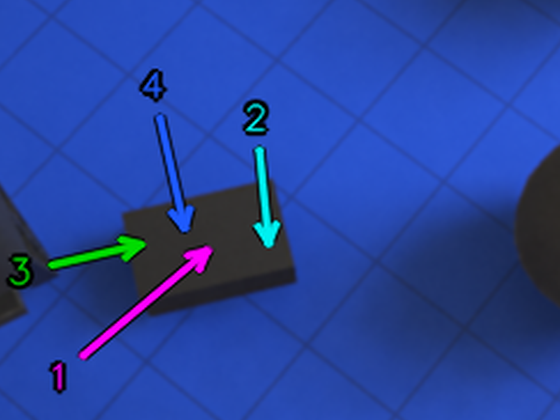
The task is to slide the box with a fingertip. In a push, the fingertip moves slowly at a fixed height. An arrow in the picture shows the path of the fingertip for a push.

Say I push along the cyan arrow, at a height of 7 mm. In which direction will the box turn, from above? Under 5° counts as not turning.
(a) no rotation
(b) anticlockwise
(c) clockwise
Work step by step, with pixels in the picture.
The push goes from [259, 149] to [268, 243].
In the picture, it goes mostly down.
The center of mass is at [210, 248].
The push's line passes right of the center of mass.
Pushing down, right of the center of mass, turns it clockwise.
Answer: c
